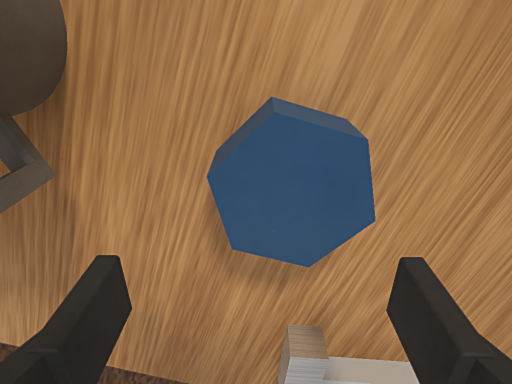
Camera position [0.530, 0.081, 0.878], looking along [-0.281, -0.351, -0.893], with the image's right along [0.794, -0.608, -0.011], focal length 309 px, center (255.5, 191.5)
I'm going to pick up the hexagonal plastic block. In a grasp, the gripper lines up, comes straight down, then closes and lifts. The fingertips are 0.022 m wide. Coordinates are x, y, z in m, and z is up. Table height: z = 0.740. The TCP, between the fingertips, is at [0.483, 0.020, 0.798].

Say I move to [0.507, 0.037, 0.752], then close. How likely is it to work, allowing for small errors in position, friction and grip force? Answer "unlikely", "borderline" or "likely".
likely
